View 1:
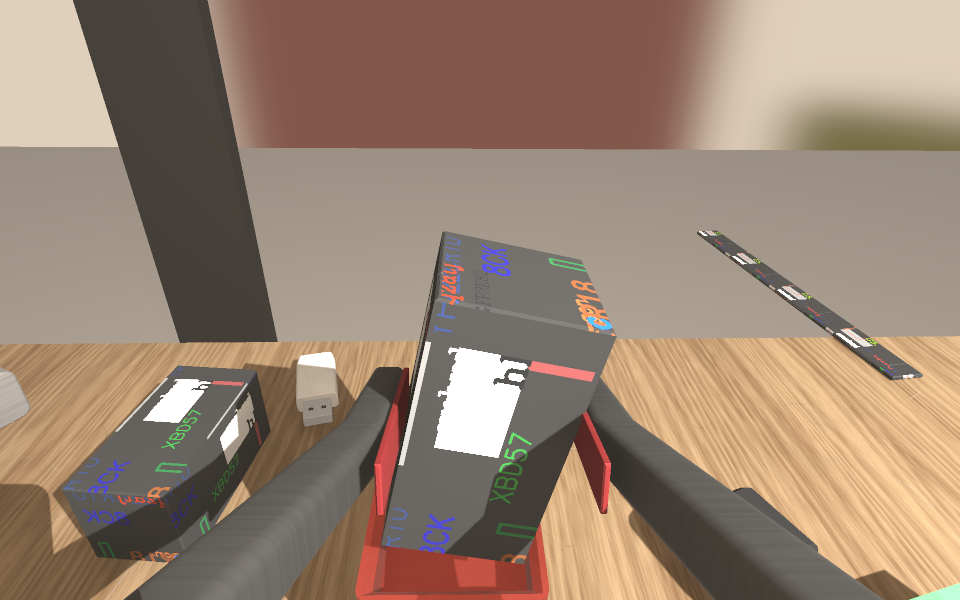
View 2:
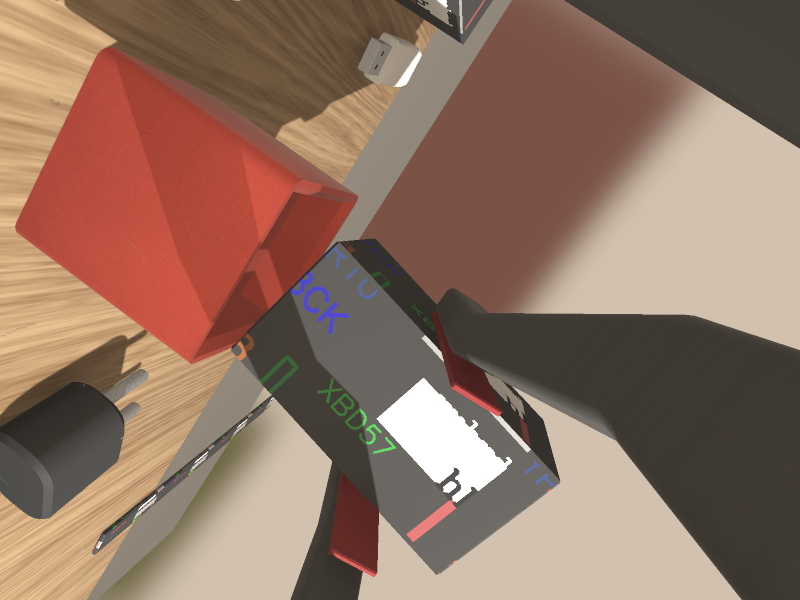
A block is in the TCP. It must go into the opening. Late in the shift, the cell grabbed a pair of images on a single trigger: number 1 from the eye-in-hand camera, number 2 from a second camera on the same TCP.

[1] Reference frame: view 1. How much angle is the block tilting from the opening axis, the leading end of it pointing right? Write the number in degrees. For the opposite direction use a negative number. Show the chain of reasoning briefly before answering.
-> Leading end at (454, 498)
50 mm back along its center line: (503, 331)
If it were straight, that would be at (451, 330)
The difference has a component of 52.2 px right
At about 4.83 px/mm, that's 52.2 / 4.83 = 10.8 mm
Its back end leans asin(10.8 / 50) = 12° that way, so its leading end points left
So: -12
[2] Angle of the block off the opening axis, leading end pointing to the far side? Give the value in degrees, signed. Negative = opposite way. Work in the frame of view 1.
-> -1
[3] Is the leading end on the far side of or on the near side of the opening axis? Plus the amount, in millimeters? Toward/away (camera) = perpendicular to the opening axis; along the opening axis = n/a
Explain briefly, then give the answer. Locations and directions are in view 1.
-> View 1: leading end at (454, 498), opening at (454, 517)
View 2: leading end at (309, 287), opening at (284, 269)
Let g be the gap along the axis, d the offset away from view 1's camera, and s the offset to the right in view 1
s ≈ 0.0 mm
In view 1 it looks 4.4 mm out along the axis: 0.63 g + 0.78 d = 4.4
In view 2 it looks 6.7 mm out along the axis: 0.96 g + 0.27 d + 0.09 s = 6.7
Solving: g = 7.0 mm, d = 0.0 mm
So: 0.0 mm
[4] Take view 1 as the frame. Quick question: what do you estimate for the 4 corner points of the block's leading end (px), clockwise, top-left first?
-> (399, 444), (510, 462), (520, 563), (383, 544)
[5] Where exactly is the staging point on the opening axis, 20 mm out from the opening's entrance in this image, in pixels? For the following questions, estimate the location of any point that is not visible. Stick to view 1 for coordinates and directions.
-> (453, 461)
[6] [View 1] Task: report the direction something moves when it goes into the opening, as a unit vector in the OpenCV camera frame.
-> [-0.01, 0.87, 0.49]
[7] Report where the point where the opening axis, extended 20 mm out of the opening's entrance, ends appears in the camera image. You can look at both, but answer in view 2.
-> (354, 320)
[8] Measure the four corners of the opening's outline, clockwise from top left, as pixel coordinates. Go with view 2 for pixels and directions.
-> (295, 196), (349, 206), (277, 320), (202, 349)
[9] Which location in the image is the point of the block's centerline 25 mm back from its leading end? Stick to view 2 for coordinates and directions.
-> (382, 367)
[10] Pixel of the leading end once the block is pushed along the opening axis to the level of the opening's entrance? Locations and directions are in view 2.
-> (285, 269)
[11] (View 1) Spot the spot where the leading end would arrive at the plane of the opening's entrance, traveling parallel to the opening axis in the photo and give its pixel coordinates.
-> (454, 517)
